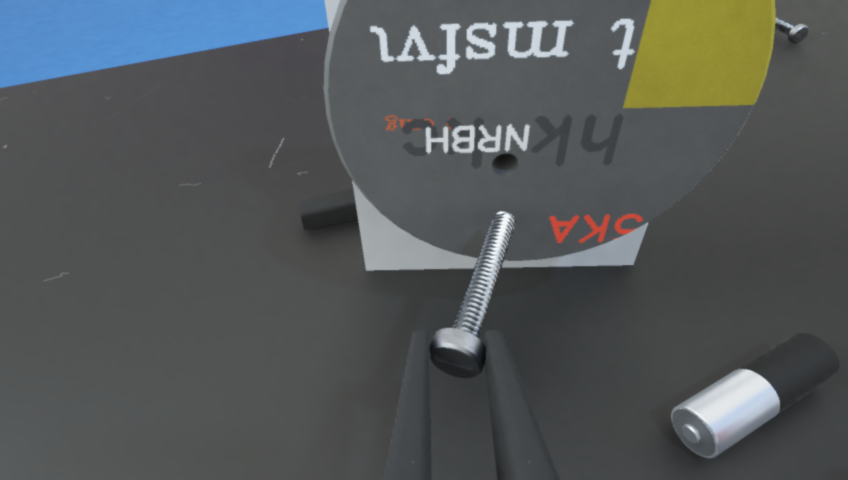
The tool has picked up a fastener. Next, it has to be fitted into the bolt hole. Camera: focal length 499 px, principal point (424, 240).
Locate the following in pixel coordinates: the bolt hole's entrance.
(505, 164)

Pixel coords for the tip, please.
(505, 219)

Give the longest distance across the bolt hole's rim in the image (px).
27

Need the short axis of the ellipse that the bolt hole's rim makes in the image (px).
22

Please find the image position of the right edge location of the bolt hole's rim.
(518, 161)

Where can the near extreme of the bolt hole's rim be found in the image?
(503, 153)

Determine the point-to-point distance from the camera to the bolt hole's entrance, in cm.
12.4 cm

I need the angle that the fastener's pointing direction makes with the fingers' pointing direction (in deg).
22

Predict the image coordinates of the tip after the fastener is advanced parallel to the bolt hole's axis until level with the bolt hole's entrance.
(502, 207)

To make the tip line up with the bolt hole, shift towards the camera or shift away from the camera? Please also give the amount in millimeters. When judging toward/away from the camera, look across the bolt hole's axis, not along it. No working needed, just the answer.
13.2 mm towards

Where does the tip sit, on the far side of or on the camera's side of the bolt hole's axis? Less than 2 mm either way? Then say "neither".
Far side

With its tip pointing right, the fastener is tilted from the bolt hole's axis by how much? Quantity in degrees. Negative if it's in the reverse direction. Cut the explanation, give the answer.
20
